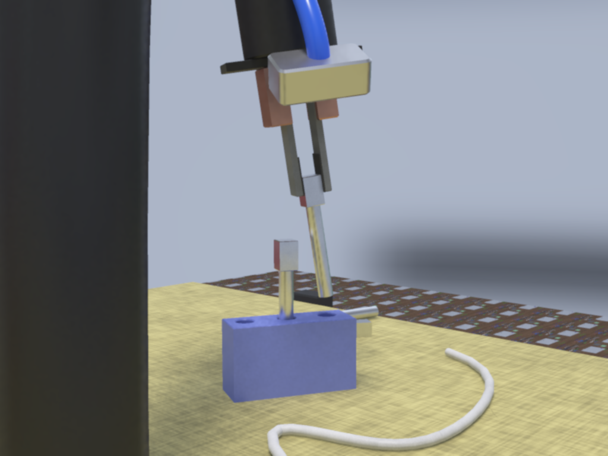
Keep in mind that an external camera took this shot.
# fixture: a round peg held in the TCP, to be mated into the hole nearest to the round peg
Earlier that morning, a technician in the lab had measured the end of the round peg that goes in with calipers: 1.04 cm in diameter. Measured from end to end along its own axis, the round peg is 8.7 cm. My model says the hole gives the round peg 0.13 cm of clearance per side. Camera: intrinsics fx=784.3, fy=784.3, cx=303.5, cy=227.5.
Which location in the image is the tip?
x=326, y=295

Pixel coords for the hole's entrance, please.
x=326, y=314

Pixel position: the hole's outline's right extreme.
x=335, y=314

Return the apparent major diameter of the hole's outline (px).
18

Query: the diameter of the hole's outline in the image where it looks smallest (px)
4

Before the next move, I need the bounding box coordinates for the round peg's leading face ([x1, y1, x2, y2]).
[318, 293, 333, 297]

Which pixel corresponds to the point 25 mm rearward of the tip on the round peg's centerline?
x=321, y=261

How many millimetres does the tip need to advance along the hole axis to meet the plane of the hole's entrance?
14.6 mm

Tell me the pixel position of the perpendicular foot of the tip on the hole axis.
x=326, y=294

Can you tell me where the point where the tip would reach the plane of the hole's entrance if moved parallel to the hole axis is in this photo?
x=326, y=315

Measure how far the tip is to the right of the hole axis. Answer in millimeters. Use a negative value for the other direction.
-0.1

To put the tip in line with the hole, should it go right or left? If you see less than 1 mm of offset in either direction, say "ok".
ok

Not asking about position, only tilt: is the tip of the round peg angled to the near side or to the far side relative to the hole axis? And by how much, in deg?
3.0 deg to the far side

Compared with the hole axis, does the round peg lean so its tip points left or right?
Right

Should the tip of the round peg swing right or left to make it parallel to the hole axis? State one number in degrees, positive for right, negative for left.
-8.2

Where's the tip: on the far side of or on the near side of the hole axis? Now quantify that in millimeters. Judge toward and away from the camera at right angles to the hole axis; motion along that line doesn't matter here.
Hard to tell from this view: somewhere between 11.0 mm to the near side and 4.0 mm to the far side. A closer look or another angle would help.

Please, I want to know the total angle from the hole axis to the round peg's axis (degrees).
8.7
